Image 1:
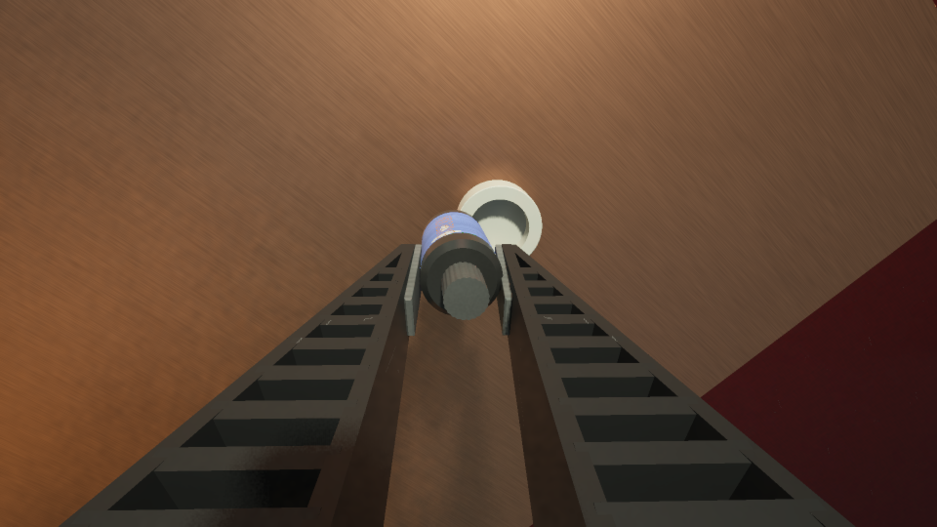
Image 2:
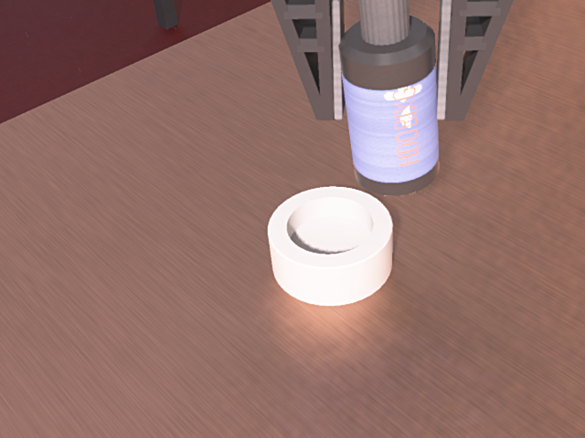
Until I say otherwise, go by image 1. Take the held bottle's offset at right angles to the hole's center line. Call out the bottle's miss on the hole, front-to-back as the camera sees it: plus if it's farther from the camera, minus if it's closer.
-6.4 mm
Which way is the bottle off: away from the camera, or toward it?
toward
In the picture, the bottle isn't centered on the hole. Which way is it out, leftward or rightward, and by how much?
Leftward, 20.2 mm
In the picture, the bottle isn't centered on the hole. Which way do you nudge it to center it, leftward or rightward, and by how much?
Rightward, 20.2 mm
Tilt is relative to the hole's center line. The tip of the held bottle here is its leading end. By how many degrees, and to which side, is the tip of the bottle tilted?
4° to the left
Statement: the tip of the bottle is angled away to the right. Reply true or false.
false
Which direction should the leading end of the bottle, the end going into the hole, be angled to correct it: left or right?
right
